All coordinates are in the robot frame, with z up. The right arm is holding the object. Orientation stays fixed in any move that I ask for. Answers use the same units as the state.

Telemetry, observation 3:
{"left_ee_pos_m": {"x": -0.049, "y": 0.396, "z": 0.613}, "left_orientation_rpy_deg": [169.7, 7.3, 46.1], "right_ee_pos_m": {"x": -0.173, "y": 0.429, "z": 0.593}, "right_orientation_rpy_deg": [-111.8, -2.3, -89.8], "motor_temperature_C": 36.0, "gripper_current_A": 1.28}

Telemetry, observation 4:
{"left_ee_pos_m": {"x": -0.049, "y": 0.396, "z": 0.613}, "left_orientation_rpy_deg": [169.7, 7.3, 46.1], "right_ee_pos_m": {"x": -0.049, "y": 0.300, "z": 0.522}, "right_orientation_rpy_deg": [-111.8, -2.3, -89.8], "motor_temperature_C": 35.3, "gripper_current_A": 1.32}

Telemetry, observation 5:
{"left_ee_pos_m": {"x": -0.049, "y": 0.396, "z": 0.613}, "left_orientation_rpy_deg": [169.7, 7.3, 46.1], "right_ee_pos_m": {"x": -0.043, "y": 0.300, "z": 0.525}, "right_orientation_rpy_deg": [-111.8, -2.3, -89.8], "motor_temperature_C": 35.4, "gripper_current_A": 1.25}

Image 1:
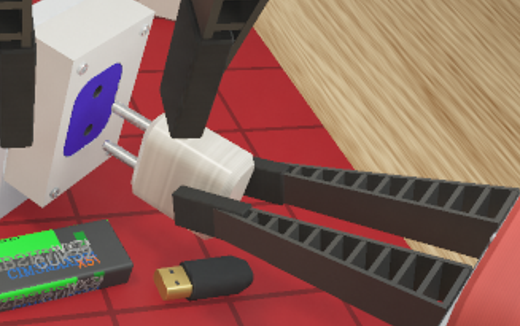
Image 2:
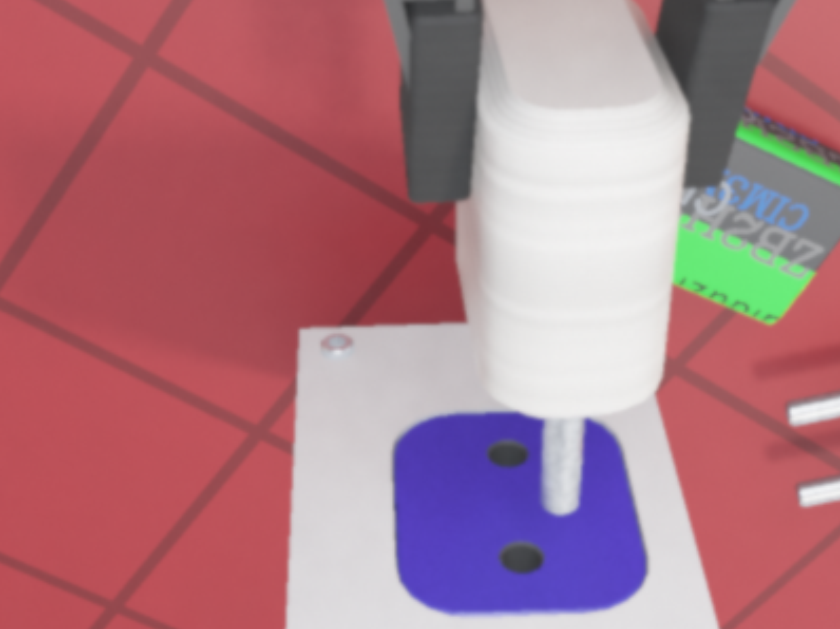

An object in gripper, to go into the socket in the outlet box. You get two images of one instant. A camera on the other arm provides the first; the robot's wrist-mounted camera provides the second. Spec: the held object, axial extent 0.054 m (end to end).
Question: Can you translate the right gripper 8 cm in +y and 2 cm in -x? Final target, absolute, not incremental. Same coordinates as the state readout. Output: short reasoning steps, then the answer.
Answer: Now at {"x": -0.043, "y": 0.300, "z": 0.525}
Move by {"x": -0.020, "y": 0.080, "z": 0.000}
x: -0.043 - 0.020 = -0.063
y: 0.300 + 0.080 = 0.380
z: 0.525 + 0.000 = 0.525
Answer: {"x": -0.063, "y": 0.380, "z": 0.525}
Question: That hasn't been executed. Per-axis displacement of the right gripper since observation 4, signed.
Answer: {"x": 0.006, "y": 0.000, "z": 0.003}
